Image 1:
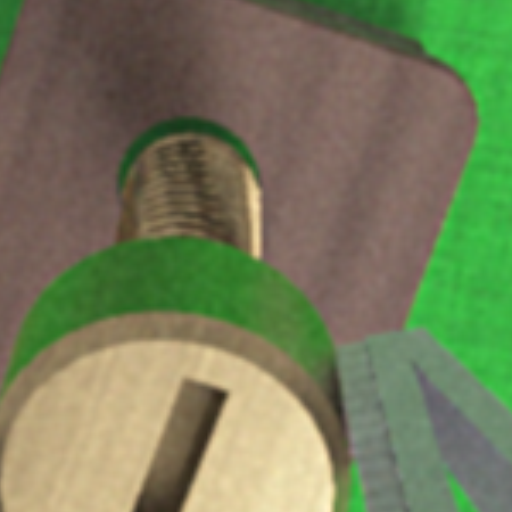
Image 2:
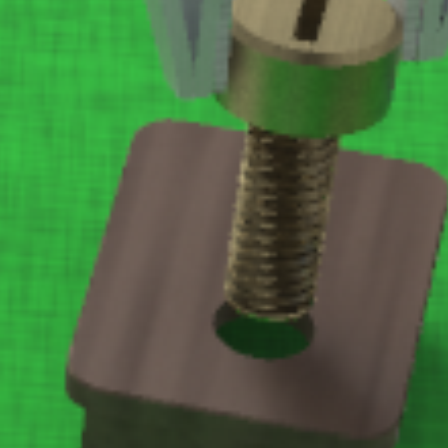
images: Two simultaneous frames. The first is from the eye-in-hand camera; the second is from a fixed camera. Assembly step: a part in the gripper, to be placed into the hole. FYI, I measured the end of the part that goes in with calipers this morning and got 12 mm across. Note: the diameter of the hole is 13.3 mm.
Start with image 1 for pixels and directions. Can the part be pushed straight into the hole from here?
No. Swing the part's back end 6.9 deg nearer to the camera, pivoting on its leading end. Move the part 1.2 mm further from the camera. Then slide it straight in.
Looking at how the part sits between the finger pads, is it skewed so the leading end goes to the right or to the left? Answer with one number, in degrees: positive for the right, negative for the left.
3.2
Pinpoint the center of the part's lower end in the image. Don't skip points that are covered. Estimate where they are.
(191, 192)
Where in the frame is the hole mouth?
(188, 186)
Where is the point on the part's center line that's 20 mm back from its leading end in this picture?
(181, 310)
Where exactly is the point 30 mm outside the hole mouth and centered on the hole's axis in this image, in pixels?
(185, 320)
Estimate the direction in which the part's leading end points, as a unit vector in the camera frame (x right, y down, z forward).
[0.05, -0.24, 0.97]
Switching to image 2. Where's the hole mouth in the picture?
(263, 325)
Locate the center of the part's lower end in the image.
(268, 298)
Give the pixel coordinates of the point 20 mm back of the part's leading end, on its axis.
(289, 162)
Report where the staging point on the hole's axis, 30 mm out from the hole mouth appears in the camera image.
(292, 138)
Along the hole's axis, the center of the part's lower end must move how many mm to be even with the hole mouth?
5.5 mm
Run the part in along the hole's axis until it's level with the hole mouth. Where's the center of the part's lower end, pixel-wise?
(263, 332)
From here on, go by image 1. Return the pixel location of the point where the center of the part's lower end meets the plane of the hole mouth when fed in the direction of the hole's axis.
(191, 173)
